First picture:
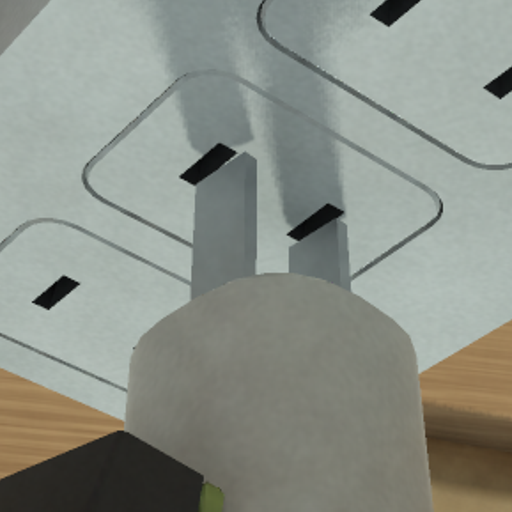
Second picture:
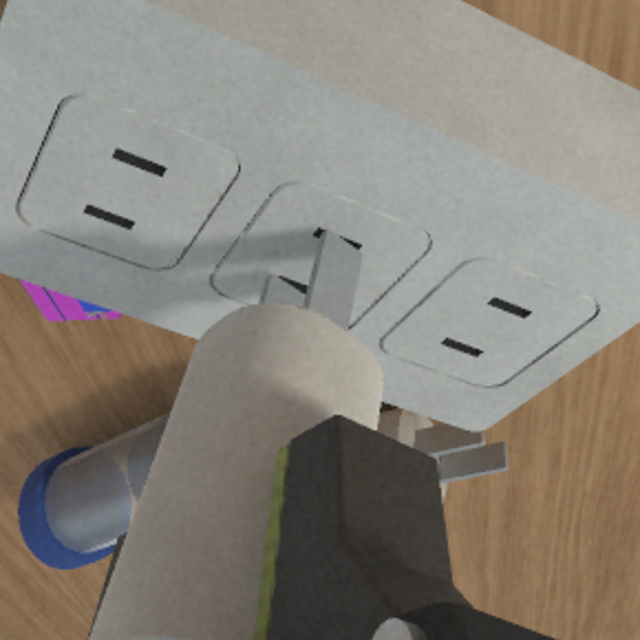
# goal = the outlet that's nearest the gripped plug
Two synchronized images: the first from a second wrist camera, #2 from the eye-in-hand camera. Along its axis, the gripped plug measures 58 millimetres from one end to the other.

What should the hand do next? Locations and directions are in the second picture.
Tilt the gripped plug's tail end 5 deg to the right and 7 deg further from the camera, pivoting on its tip. Roll it 11 deg anticlockwise, as seen from its tail end. Shift the gripped plug 1 mm further from the camera. Then push it straight in.

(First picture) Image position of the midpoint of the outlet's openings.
(262, 194)

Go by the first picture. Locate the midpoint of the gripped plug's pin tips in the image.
(272, 202)

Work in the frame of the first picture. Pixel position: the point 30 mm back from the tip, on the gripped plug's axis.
(276, 490)

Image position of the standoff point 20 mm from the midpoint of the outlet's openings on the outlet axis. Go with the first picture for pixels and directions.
(231, 379)

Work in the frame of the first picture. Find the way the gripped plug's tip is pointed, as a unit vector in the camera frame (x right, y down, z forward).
[-0.09, -0.65, 0.76]

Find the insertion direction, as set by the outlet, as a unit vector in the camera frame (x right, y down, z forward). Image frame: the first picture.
[0.05, -0.69, 0.72]

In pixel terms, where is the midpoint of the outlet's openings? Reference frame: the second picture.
(316, 264)

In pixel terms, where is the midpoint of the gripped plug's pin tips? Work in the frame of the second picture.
(314, 264)

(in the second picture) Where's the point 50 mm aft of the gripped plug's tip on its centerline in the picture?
(221, 632)

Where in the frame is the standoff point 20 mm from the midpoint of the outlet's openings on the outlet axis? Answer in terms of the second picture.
(302, 390)

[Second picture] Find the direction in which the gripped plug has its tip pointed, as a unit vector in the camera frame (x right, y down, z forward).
[0.14, -0.59, 0.79]

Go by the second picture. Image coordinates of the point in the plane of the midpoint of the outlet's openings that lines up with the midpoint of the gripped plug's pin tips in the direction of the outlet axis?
(314, 259)

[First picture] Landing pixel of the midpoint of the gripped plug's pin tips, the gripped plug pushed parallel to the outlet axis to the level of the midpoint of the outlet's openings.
(274, 195)

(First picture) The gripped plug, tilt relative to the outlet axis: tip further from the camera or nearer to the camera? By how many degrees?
Further, 5 deg

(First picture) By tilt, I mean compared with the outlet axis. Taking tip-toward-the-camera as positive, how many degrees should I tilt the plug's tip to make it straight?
5 degrees
